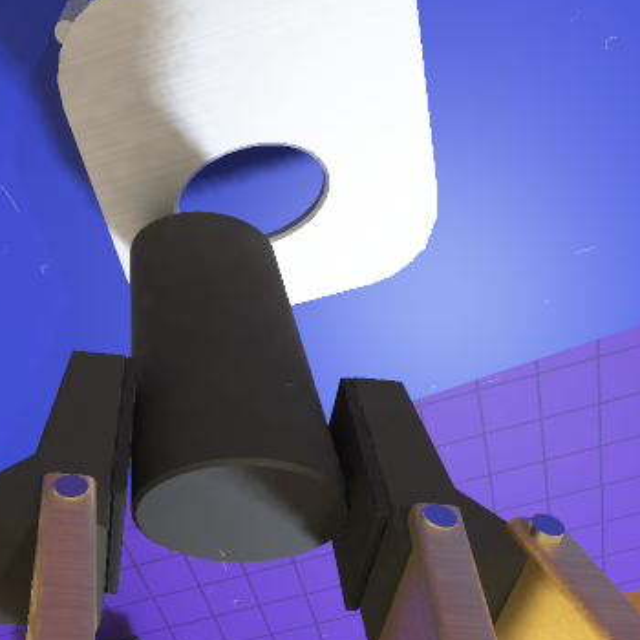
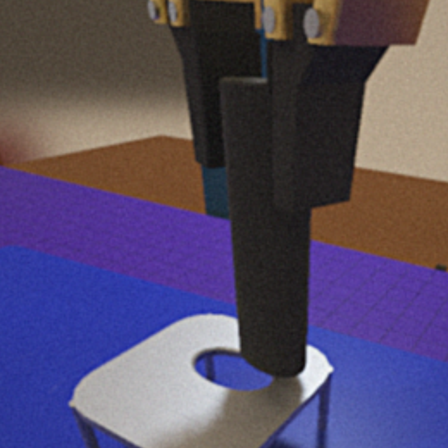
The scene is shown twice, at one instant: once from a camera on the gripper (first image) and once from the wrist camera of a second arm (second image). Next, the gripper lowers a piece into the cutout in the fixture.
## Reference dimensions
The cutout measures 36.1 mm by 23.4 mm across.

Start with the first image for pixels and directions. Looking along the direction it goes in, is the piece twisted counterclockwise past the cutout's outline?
No.
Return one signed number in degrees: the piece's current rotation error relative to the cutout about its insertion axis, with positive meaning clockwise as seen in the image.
23
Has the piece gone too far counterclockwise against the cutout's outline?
No
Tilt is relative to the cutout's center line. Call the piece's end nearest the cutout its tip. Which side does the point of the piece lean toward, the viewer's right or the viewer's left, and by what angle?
The viewer's left, 2°
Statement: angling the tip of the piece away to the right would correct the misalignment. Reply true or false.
true
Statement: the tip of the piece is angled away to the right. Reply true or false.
false
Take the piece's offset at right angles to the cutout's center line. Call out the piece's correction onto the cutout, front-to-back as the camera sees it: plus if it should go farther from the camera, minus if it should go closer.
-9.1 mm
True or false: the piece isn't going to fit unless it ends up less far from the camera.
True
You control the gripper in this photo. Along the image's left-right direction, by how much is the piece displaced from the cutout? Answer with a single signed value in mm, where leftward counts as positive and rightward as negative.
+13.6 mm
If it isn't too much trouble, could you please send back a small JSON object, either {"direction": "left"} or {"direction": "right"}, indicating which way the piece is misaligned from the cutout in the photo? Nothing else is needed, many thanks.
{"direction": "left"}
